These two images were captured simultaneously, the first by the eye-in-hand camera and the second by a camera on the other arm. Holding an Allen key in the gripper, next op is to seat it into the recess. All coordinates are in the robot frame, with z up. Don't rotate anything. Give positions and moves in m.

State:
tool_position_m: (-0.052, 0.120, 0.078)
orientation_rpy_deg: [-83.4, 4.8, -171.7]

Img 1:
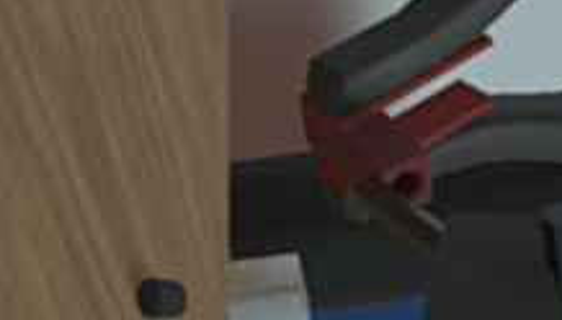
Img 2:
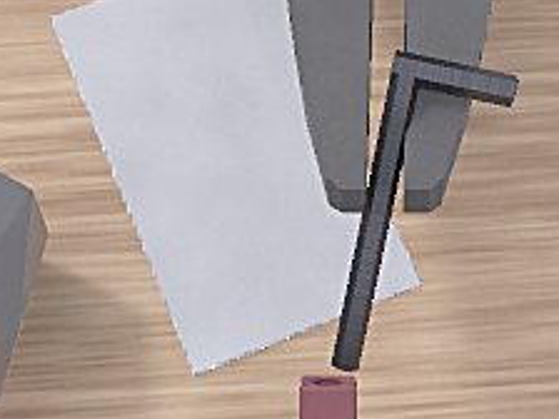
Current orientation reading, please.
[-83.4, 4.8, -171.7]
